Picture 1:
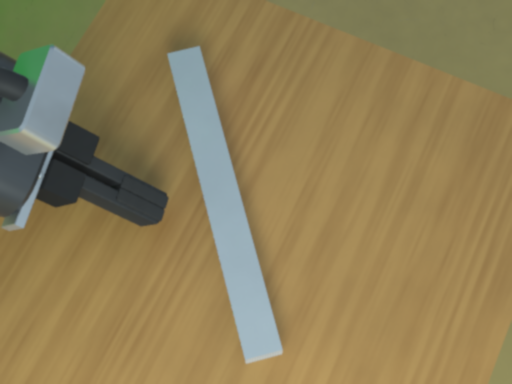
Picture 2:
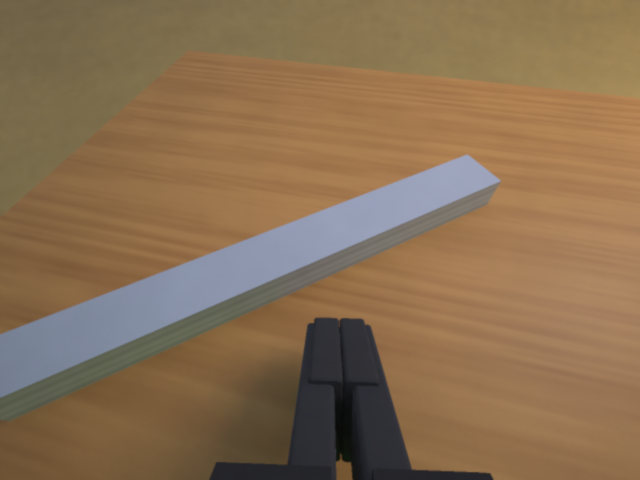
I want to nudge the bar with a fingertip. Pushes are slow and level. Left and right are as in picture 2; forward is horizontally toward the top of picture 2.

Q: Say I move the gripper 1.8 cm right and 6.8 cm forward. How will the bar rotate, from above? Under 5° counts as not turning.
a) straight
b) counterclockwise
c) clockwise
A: b

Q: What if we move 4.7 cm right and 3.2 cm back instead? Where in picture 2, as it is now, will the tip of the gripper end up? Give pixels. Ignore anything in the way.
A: (503, 459)

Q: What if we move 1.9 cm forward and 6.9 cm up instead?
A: (348, 152)

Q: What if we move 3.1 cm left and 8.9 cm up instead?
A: (123, 121)

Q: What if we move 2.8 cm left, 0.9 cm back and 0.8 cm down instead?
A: (260, 381)

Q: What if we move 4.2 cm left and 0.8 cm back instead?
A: (213, 373)

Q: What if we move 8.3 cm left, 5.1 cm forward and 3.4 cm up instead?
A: (111, 177)
